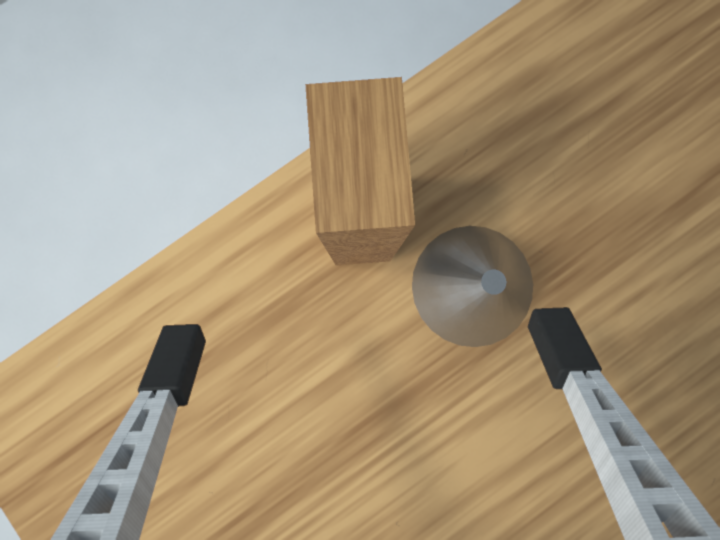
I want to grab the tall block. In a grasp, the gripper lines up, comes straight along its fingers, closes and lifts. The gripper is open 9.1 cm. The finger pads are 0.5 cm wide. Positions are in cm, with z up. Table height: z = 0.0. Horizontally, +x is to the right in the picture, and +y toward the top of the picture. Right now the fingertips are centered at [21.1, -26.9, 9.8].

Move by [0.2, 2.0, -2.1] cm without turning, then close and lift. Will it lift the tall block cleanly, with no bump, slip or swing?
No
